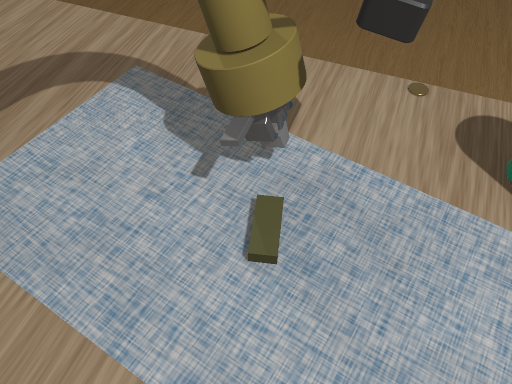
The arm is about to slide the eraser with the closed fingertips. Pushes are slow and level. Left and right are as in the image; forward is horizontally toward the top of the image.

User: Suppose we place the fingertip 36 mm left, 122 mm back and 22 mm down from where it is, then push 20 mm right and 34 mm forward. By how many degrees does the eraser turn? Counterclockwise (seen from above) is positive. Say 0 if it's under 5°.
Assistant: 0
